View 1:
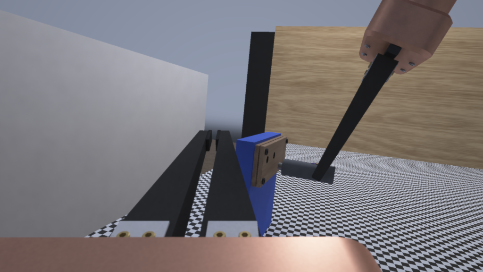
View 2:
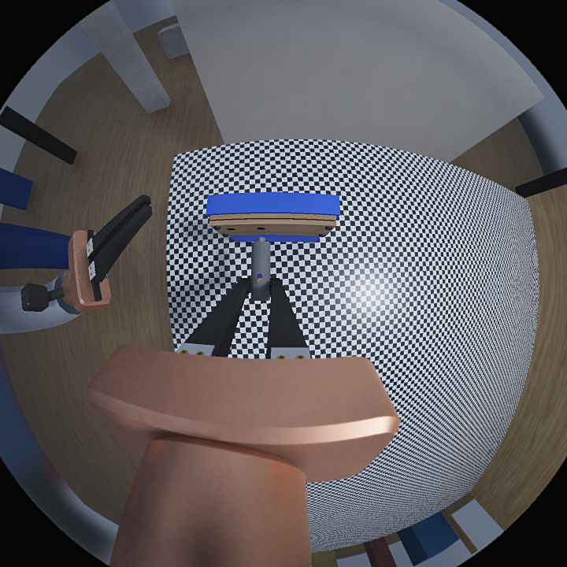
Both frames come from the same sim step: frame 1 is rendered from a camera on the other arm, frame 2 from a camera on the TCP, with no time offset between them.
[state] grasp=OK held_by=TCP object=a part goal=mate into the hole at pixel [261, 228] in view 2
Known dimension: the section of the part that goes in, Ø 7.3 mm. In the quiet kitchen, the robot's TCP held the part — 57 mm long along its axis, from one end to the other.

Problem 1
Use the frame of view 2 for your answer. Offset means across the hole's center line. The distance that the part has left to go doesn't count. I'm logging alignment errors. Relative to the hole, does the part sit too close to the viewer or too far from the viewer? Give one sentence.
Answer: It sits too far from the viewer.
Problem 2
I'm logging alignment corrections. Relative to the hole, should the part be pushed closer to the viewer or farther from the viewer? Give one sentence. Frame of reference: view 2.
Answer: It should be pushed closer to the viewer.
